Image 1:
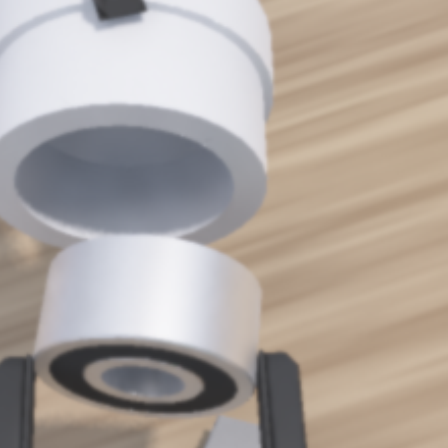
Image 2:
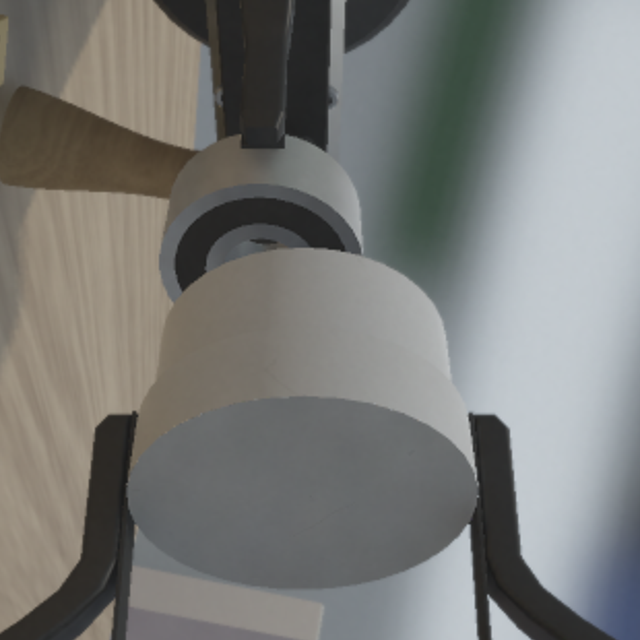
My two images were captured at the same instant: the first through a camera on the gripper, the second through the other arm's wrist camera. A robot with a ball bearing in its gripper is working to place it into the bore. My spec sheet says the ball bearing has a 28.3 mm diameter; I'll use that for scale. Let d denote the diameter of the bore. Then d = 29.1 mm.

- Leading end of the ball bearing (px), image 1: (154, 287)
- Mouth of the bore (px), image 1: (124, 190)
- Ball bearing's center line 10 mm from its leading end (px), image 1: (146, 357)
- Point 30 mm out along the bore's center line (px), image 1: (118, 405)
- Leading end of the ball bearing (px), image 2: (262, 270)
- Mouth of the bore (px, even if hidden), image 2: (304, 352)
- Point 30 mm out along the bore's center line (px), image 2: (305, 207)
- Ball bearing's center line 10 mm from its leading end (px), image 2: (264, 228)
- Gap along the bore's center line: 11.5 mm
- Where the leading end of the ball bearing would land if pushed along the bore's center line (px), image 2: (259, 331)
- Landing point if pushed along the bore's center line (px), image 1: (155, 213)
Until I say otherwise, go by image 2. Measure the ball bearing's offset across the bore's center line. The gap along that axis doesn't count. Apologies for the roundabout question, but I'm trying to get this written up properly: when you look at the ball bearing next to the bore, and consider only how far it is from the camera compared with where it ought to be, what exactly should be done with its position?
Move it farther from the camera
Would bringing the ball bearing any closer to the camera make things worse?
Yes
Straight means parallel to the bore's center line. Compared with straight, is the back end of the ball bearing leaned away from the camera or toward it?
Away from the camera
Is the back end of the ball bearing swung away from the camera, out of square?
Yes
